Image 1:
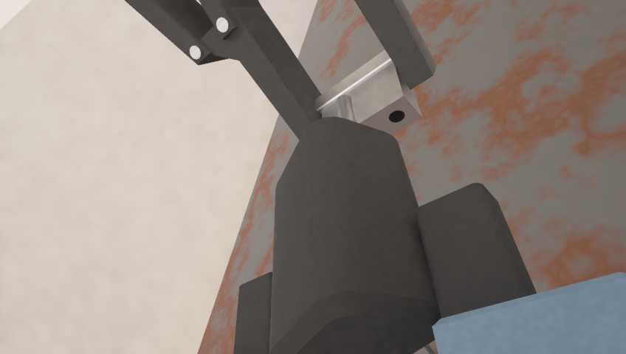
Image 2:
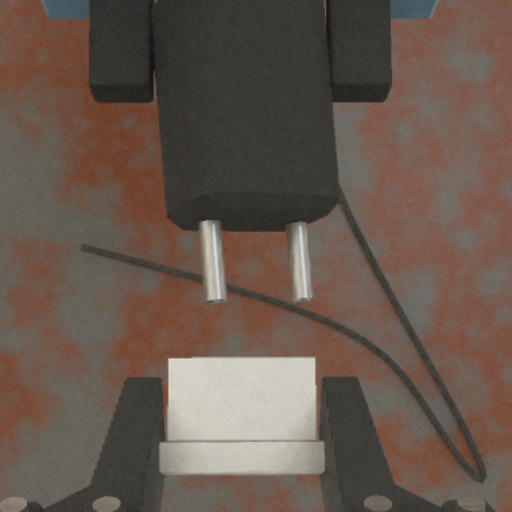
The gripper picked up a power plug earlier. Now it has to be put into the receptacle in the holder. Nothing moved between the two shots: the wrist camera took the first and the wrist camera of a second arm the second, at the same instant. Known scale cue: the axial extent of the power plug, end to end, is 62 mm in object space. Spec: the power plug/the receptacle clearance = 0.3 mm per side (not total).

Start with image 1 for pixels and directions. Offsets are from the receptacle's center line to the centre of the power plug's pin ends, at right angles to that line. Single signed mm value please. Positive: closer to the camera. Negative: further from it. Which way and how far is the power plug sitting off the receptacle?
13.9

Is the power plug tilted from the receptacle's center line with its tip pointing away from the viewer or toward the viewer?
Away

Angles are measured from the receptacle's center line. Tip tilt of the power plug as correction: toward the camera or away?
As correction, the tip should be tilted 6° toward the camera.

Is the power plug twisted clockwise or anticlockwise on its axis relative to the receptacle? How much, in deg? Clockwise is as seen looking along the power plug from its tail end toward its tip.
Anticlockwise, 25°

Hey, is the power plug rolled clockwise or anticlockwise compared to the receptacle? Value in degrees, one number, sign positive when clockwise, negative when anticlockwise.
-25

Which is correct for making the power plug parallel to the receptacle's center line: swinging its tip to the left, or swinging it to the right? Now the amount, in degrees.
Right, 2°

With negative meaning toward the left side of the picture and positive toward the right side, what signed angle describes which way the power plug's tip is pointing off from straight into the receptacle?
-2°

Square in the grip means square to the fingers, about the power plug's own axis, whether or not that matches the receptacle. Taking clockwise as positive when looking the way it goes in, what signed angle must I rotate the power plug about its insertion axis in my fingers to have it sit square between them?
25°

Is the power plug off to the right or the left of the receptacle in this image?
The left

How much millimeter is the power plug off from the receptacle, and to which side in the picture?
12.5 mm to the left
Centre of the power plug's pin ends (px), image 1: (329, 126)
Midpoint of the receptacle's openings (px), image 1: (371, 131)
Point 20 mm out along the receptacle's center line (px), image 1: (381, 179)
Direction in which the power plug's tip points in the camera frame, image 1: [-0.05, -0.71, 0.70]
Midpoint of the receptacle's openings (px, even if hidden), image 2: (241, 361)
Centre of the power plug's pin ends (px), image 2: (260, 302)
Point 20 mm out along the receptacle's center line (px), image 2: (241, 270)
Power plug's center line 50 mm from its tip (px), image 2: (240, 50)
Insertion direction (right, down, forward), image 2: [0.00, 0.99, -0.11]
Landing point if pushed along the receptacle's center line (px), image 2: (260, 348)
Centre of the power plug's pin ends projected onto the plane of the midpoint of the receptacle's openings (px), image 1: (327, 105)

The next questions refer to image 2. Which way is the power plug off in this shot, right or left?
It's off to the right.

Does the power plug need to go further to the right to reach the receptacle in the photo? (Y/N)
N
